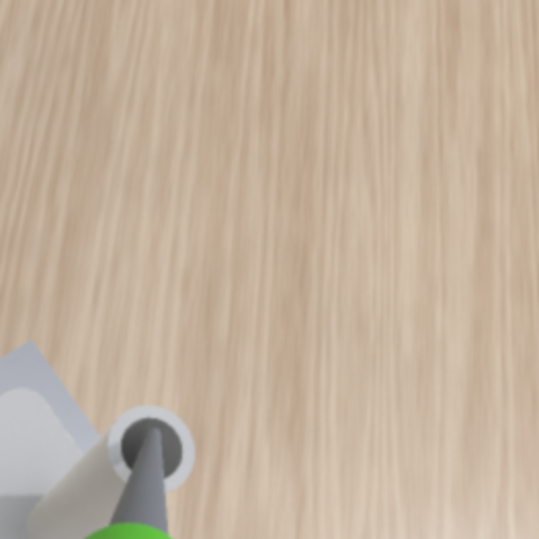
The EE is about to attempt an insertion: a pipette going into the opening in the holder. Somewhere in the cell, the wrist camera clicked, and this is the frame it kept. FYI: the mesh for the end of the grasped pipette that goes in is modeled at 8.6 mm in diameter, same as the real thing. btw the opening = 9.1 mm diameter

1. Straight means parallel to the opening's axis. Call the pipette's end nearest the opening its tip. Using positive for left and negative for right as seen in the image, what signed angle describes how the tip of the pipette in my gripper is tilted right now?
-16°
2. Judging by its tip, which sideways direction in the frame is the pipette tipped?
Right
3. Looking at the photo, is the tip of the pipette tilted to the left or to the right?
To the right.
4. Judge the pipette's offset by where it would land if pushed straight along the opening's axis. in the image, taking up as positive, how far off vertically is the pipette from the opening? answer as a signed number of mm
+2.0 mm
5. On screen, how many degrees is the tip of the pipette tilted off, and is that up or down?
38°, up
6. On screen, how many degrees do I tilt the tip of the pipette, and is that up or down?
38°, down
